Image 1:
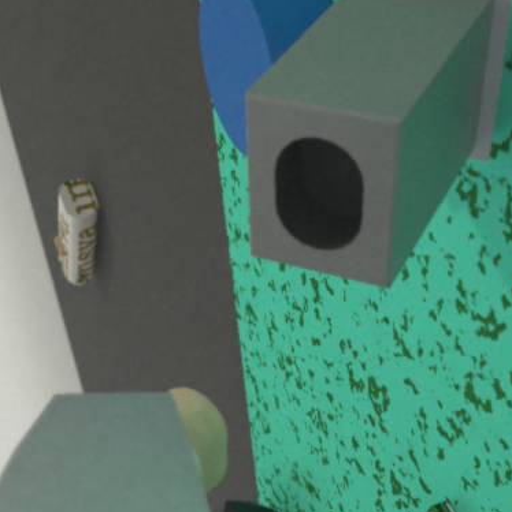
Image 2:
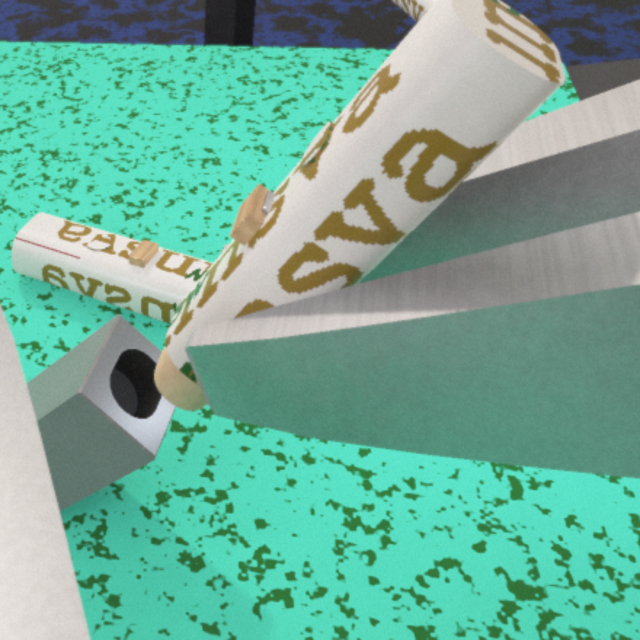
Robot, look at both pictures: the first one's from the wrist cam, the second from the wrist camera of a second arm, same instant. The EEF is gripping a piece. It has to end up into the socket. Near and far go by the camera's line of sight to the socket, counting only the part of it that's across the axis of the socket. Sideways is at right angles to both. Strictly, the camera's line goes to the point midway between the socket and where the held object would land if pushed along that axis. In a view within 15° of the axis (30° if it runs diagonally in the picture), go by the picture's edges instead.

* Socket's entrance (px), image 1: [318, 195]
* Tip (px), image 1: [196, 434]
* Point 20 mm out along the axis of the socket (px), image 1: [233, 306]
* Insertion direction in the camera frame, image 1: [0.47, -0.60, 0.64]
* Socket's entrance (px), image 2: [137, 383]
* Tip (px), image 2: [182, 378]
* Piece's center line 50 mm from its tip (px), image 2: [453, 86]
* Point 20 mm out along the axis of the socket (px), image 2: [221, 328]
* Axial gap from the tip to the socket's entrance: 0.022 m
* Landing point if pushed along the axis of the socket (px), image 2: [86, 438]
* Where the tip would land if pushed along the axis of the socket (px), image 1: [285, 309]

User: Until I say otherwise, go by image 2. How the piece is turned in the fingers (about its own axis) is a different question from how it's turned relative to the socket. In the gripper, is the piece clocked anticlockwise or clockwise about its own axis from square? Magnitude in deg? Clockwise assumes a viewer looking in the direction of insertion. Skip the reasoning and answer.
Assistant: 0°

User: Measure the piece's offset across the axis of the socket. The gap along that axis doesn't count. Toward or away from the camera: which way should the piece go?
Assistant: Away from the camera

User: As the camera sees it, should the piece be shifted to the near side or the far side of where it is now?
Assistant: the far side
